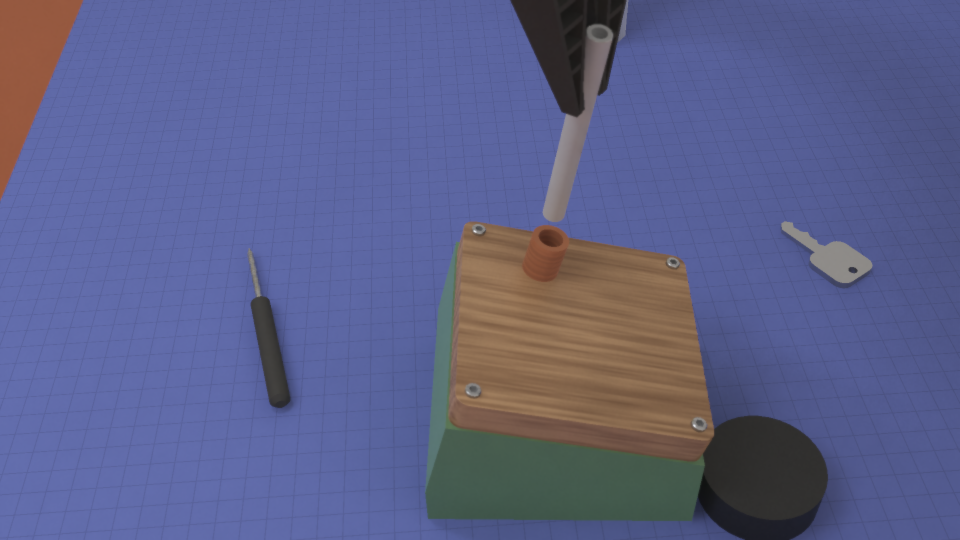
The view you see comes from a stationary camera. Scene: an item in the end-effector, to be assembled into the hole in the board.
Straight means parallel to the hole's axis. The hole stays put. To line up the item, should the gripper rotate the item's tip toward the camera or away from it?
Rotate the tip 11° toward the camera.
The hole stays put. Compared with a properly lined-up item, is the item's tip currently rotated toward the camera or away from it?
The tip is rotated 11° away from the camera.
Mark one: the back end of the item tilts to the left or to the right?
left
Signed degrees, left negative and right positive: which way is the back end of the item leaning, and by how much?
-3°
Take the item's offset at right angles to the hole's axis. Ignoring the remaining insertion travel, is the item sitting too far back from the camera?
Yes.
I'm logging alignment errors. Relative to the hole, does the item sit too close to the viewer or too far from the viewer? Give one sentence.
It sits too far from the viewer.
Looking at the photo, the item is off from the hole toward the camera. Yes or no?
No
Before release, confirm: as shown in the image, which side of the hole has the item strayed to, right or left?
Left
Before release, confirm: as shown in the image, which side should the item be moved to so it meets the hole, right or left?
Right
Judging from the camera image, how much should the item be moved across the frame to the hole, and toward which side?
2.0 mm toward the right
